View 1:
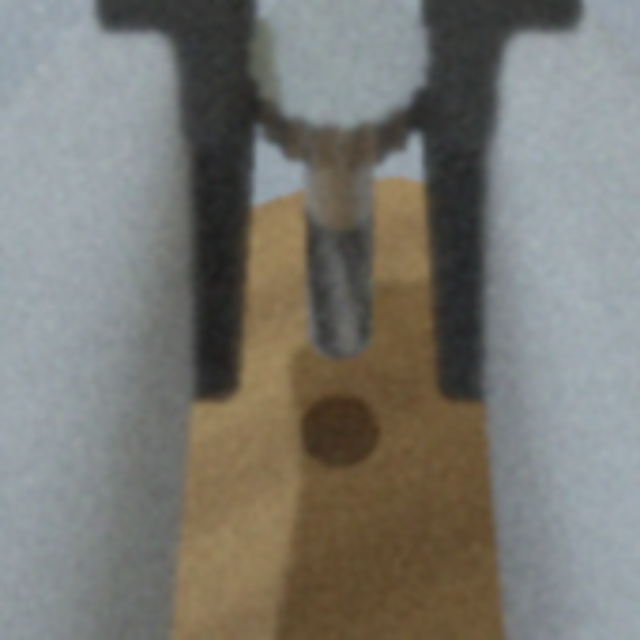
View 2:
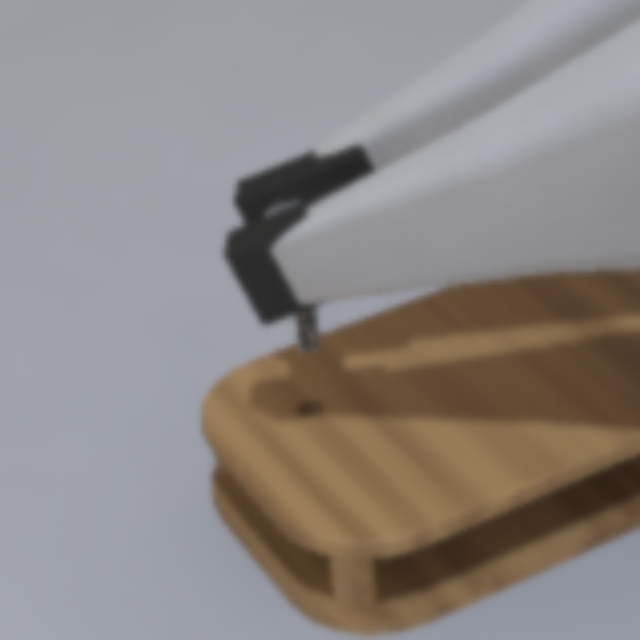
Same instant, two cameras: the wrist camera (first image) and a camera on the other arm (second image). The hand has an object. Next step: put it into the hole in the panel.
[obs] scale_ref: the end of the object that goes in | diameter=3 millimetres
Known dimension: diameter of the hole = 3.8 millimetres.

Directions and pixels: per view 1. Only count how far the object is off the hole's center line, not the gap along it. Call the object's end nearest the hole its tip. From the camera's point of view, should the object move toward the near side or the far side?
Toward the far side.
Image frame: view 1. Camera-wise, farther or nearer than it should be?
Nearer
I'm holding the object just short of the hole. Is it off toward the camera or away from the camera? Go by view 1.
It's off toward the camera.
